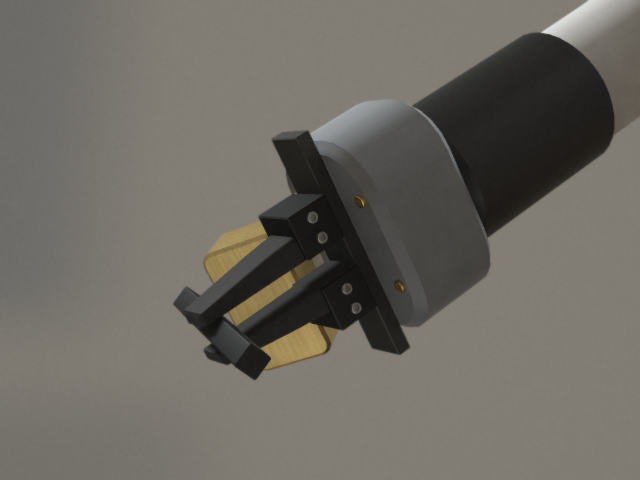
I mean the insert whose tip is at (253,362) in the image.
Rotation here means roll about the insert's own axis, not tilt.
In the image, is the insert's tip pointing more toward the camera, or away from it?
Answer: toward
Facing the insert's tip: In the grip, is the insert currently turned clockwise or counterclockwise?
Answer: counterclockwise
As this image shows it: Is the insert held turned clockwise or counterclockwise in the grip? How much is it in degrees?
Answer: 25.6° counterclockwise
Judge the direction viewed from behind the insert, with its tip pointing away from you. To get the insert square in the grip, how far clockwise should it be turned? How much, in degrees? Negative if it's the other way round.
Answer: -25.6
